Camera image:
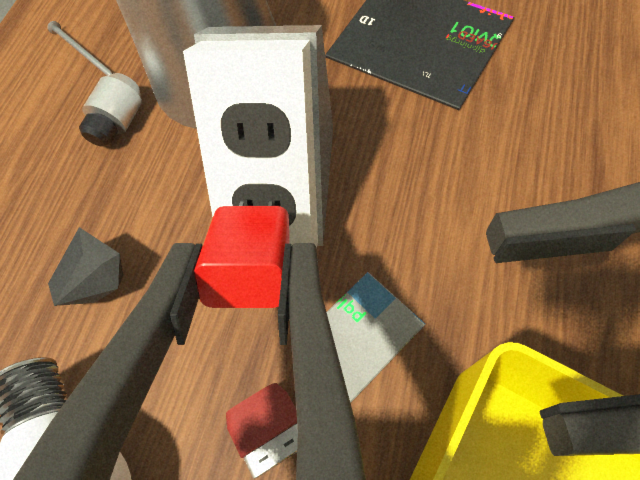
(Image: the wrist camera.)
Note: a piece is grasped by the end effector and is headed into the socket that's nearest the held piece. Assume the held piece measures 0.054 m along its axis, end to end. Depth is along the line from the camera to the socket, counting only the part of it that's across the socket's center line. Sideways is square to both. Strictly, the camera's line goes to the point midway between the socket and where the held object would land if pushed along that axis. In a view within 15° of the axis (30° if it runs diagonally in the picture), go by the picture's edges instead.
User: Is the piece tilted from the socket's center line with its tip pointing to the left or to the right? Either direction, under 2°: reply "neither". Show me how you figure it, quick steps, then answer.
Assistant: Tip at (256, 207)
50 mm back along its center line: (241, 279)
If it were straight, that would be at (224, 274)
The difference has a component of 17.7 px to the right
At about 2.81 px/mm, that's 17.7 / 2.81 = 6.3 mm
Its rear end leans asin(6.3 / 50) = 7° that way, so its tip points to the left
=> left

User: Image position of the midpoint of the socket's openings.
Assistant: (264, 207)

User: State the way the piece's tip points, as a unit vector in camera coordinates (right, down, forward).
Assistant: [0.00, -0.58, 0.82]

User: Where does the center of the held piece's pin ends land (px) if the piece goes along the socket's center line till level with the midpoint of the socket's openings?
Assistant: (258, 204)
